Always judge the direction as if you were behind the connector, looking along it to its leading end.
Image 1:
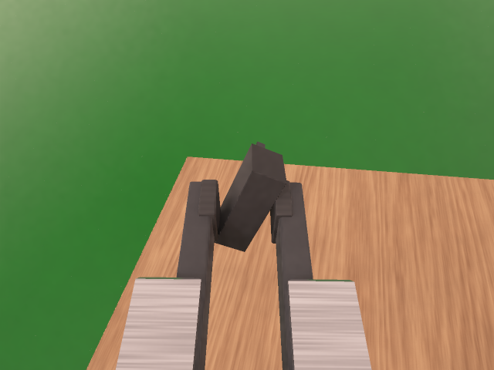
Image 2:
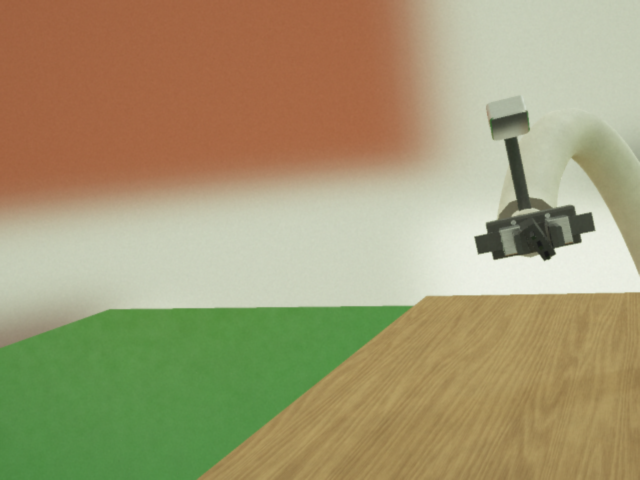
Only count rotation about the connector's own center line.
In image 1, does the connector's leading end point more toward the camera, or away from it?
Away

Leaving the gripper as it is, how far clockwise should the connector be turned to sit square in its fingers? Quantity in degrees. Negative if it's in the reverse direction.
-22.6

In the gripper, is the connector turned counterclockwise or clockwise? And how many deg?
Clockwise, 22.6°
